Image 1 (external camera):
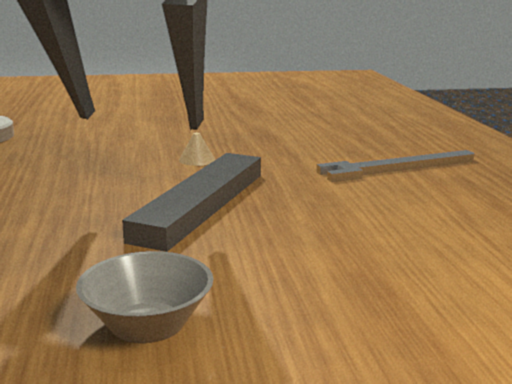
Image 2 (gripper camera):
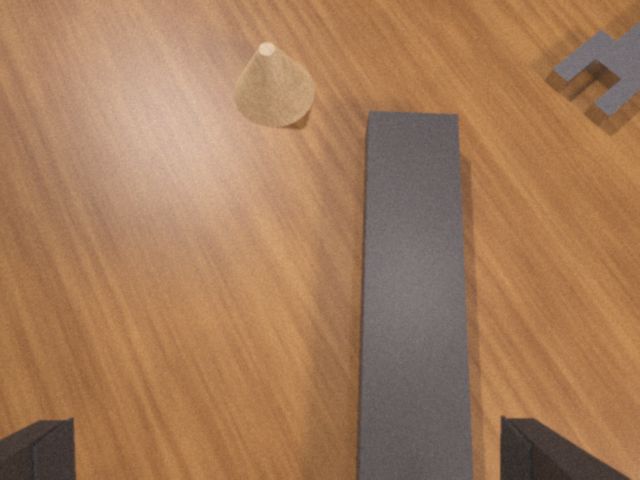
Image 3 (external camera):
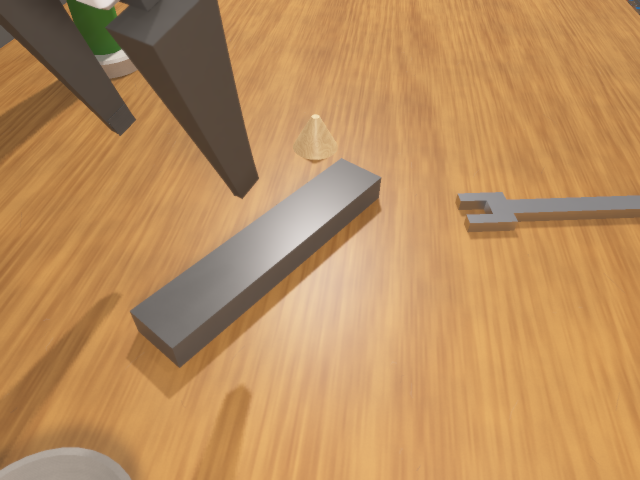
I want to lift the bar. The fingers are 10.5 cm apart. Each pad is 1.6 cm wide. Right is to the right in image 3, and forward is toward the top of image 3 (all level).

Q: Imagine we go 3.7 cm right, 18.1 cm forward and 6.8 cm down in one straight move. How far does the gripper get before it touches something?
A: About 18.2 cm
